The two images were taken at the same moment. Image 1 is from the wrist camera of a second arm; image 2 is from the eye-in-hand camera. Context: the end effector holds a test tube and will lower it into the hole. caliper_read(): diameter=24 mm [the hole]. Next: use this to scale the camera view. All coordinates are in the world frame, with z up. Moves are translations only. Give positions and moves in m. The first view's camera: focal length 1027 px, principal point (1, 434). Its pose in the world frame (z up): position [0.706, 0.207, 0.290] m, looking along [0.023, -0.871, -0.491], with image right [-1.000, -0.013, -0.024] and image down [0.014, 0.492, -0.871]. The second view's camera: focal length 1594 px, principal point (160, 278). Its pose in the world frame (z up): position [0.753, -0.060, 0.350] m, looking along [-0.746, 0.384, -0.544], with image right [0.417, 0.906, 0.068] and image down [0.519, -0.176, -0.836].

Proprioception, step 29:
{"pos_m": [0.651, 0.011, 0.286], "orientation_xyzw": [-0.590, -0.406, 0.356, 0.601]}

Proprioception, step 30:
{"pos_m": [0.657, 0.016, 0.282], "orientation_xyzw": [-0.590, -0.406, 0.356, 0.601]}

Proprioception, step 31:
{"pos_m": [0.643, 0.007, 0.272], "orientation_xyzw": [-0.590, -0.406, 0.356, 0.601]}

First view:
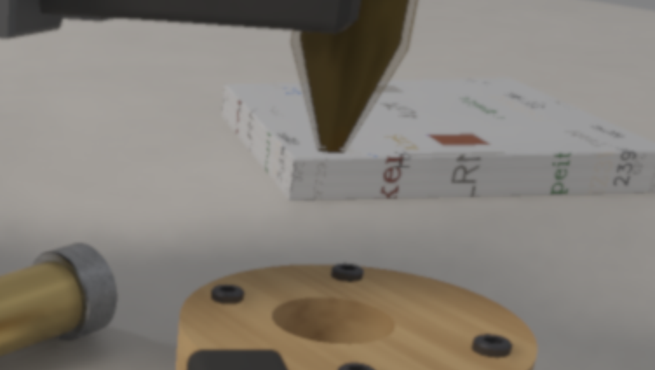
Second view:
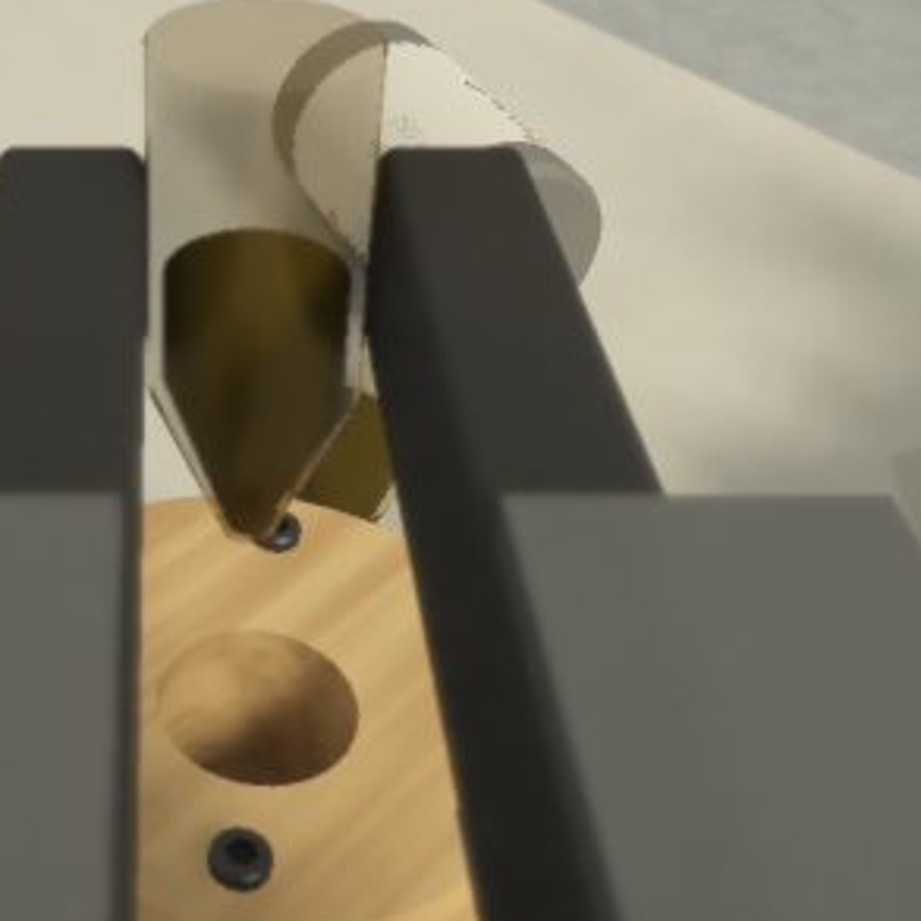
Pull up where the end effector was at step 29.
[0.651, 0.011, 0.286]
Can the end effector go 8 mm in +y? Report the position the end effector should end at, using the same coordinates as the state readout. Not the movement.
[0.643, 0.015, 0.272]
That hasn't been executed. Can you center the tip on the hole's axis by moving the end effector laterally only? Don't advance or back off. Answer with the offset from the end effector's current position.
[-0.003, 0.006, 0.000]
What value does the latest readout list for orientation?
[-0.590, -0.406, 0.356, 0.601]
